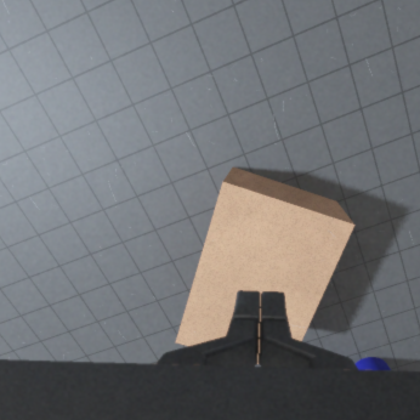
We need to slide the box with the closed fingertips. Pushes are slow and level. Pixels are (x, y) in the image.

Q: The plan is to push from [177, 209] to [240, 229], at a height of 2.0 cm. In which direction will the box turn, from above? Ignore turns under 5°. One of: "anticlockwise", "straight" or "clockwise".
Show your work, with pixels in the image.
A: In the image, it goes mostly right.
The center of mass is at [259, 268]. Projected to the push's height, it's at [260, 262].
The push's line passes above the center of mass.
Pushing right, above the center of mass, turns it clockwise.
Answer: clockwise
